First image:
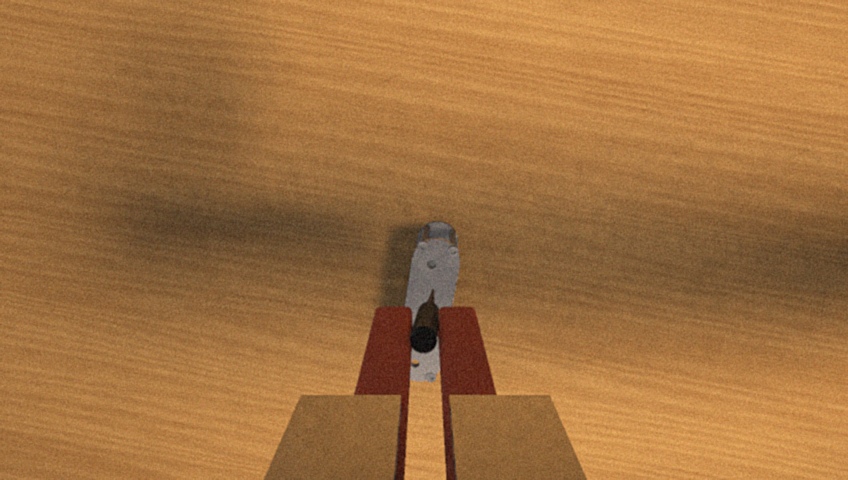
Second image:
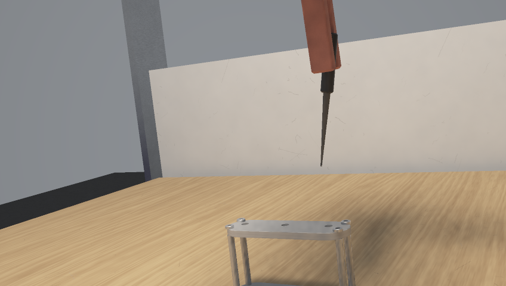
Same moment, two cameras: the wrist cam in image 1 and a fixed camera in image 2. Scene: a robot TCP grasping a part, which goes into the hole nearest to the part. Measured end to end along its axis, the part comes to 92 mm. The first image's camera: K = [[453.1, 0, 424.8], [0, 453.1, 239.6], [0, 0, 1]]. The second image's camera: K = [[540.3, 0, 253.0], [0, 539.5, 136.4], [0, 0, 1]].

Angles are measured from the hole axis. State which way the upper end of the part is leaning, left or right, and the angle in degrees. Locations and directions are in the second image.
Right, 10 degrees
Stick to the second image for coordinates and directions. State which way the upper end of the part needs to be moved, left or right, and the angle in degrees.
Left, 10 degrees
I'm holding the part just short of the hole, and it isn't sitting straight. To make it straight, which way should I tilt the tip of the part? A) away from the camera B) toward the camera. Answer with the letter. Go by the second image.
B
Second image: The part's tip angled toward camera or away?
away
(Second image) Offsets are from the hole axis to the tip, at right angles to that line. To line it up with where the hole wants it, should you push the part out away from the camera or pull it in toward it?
Push out
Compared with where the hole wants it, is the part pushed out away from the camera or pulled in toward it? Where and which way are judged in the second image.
Pulled in
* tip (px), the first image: (433, 289)
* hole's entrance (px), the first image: (431, 264)
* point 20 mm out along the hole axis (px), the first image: (430, 274)
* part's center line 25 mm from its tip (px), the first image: (431, 299)
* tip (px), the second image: (321, 166)
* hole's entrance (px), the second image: (328, 225)
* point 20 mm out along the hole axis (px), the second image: (325, 198)
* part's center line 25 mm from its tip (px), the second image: (323, 130)
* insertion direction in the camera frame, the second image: [0.11, 0.99, 0.10]
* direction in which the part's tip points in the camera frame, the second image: [-0.06, 0.99, 0.15]
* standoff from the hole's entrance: 43.6 mm
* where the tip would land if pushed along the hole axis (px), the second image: (327, 226)
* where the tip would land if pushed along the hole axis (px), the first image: (435, 265)
